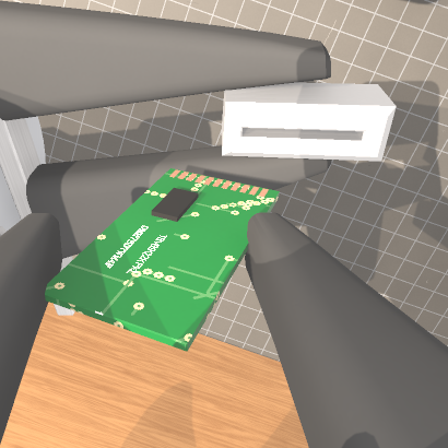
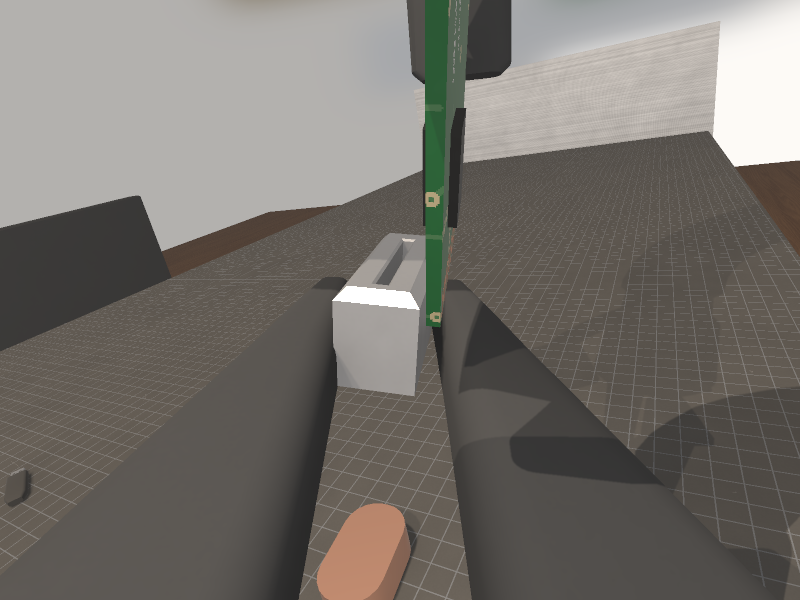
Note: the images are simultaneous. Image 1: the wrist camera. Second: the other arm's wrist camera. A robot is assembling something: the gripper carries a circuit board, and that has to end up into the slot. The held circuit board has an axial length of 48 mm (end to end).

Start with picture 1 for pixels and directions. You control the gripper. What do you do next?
Tilt the circuit board's back end 19.7° to the right and 6.4° further from the camera, pivoting on its tip. Shift the circuit board 18.0 mm to the right and 4.7 mm nearer to the camera. Then push it straight in.
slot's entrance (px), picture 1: (302, 134)
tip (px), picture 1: (222, 182)
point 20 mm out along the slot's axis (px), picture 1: (317, 178)
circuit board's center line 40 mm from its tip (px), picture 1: (135, 287)
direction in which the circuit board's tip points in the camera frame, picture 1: [0.45, -0.49, 0.75]
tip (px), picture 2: (444, 260)
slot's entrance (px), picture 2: (396, 258)
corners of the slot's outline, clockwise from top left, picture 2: (403, 239), (413, 240), (388, 284), (374, 282)
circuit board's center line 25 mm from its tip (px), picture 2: (451, 51)
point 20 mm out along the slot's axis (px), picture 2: (401, 134)
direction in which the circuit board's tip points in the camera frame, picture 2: [0.04, 0.73, 0.68]
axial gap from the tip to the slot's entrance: 5.6 mm
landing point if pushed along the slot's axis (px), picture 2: (441, 299)
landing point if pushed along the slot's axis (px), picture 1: (222, 170)
